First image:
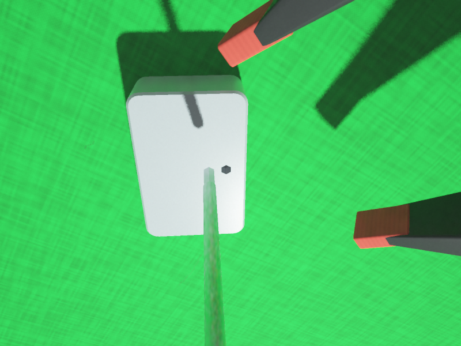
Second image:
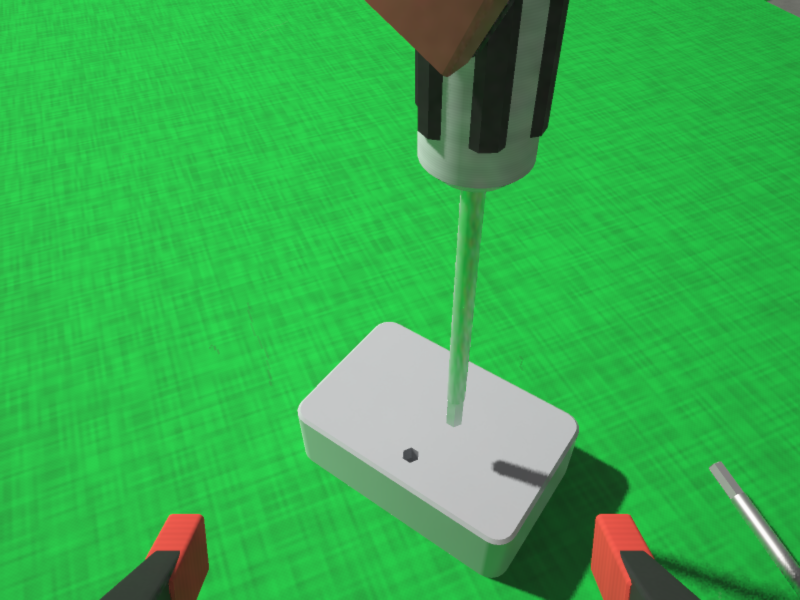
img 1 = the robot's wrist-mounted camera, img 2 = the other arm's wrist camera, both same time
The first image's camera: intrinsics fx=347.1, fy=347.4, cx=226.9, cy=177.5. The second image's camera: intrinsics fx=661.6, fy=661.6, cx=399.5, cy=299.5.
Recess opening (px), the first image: [226, 169]
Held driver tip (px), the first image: [208, 171]
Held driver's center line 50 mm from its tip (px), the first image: [212, 277]
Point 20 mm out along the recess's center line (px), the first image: [229, 197]
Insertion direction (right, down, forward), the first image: [-0.06, -0.53, 0.84]
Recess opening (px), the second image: [410, 455]
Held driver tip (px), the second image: [453, 420]
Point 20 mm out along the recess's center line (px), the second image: [410, 411]
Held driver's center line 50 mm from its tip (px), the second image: [466, 276]
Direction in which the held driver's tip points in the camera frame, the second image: [0.01, 0.70, 0.72]
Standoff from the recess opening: 15 mm
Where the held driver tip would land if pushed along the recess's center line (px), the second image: [451, 451]
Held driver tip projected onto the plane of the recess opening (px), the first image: [208, 152]
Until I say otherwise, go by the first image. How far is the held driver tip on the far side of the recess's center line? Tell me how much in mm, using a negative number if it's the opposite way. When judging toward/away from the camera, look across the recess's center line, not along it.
-8
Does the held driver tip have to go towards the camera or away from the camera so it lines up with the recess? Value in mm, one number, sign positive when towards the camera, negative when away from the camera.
-8
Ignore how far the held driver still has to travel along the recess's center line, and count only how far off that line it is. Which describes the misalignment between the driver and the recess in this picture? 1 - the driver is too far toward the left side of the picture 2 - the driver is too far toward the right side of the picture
1
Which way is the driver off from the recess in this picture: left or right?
left
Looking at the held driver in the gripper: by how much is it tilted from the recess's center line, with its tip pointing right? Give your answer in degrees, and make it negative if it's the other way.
-0.2
